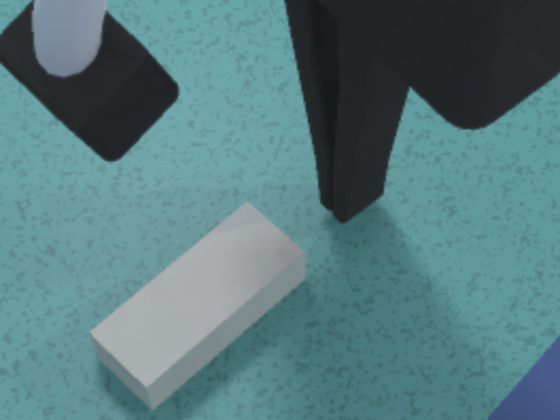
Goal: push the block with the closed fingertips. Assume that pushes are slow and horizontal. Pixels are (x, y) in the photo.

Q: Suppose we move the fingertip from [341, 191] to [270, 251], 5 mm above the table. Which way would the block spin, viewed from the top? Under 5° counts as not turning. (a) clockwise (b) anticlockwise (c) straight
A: c
